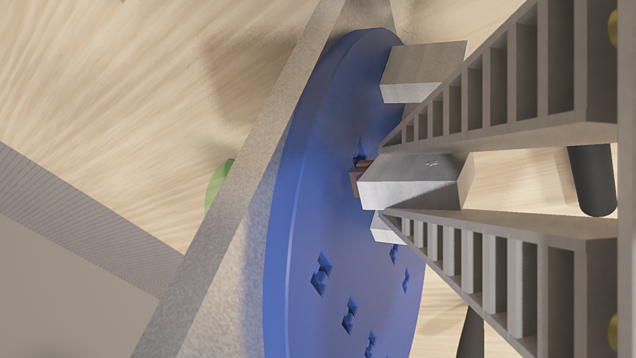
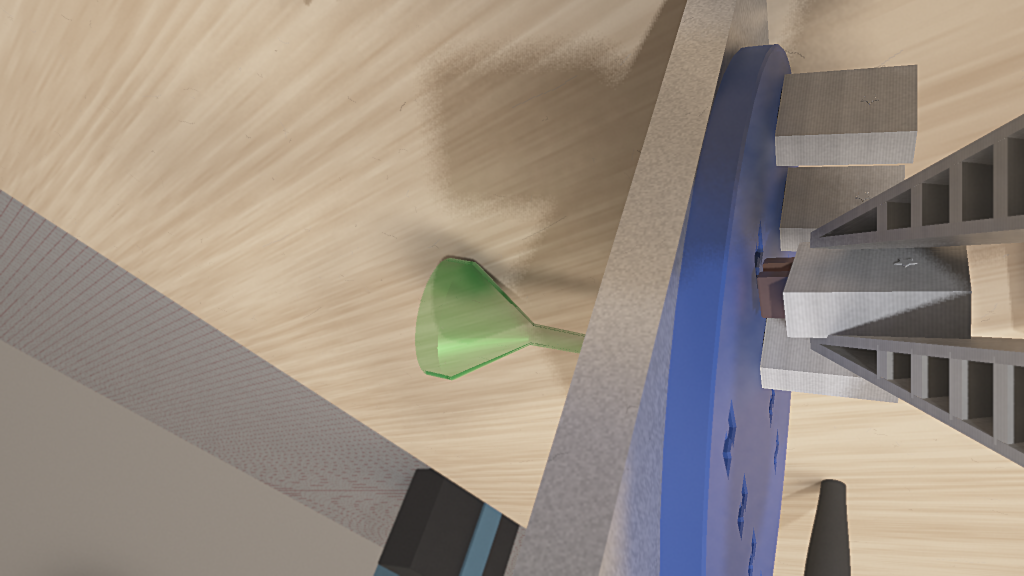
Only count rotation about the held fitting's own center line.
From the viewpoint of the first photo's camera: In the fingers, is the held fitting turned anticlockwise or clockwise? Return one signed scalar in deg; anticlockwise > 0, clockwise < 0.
27
